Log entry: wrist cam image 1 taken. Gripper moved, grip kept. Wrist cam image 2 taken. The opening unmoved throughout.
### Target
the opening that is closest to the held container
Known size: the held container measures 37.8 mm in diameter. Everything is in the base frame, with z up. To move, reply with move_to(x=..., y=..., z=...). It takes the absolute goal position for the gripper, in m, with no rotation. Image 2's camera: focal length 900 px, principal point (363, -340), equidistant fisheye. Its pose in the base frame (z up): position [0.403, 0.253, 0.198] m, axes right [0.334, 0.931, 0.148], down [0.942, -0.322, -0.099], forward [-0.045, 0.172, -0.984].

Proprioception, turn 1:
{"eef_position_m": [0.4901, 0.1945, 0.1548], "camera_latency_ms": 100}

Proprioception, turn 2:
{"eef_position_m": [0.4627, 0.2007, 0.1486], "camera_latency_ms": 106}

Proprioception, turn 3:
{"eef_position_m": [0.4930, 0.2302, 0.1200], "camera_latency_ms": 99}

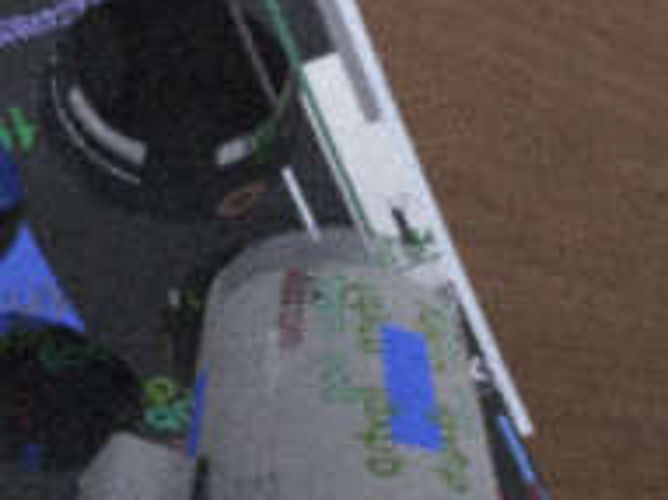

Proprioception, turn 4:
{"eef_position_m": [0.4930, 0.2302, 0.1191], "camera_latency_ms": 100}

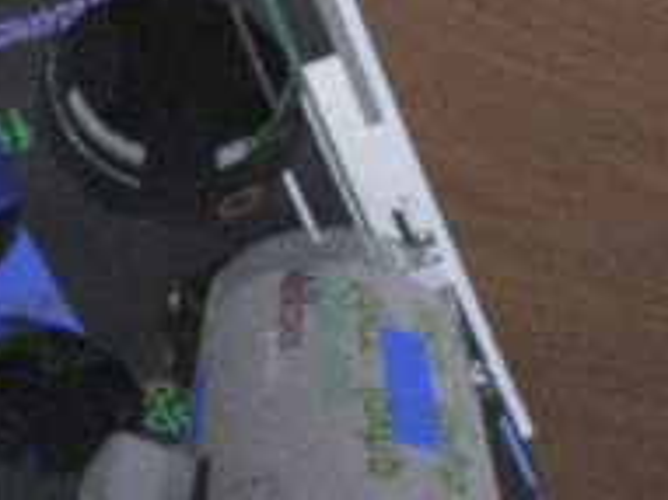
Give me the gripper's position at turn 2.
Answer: [0.4627, 0.2007, 0.1486]
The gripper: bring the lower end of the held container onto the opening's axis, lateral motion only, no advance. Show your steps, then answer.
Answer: Now at [0.4930, 0.2302, 0.1191]
Move by [0.0121, -0.0118, 0.0000]
x: 0.4930 + 0.0121 = 0.5051
y: 0.2302 - 0.0118 = 0.2184
z: 0.1191 + 0.0000 = 0.1191
=> move_to(x=0.5051, y=0.2184, z=0.1191)
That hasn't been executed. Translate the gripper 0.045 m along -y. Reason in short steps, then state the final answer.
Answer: Now at [0.4930, 0.2302, 0.1191]
Move by [0.0000, -0.0450, 0.0000]
x: 0.4930 + 0.0000 = 0.4930
y: 0.2302 - 0.0450 = 0.1852
z: 0.1191 + 0.0000 = 0.1191
=> move_to(x=0.4930, y=0.1852, z=0.1191)
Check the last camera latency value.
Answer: 100 ms
